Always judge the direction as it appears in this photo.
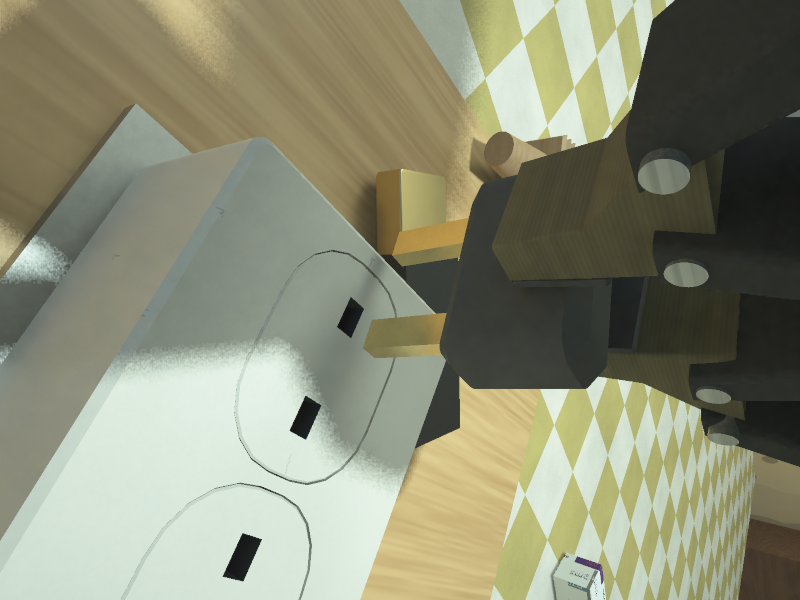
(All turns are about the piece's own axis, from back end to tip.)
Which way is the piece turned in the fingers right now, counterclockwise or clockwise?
counterclockwise
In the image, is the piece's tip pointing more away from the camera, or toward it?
away
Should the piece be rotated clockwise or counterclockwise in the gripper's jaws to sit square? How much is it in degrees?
3.8° clockwise
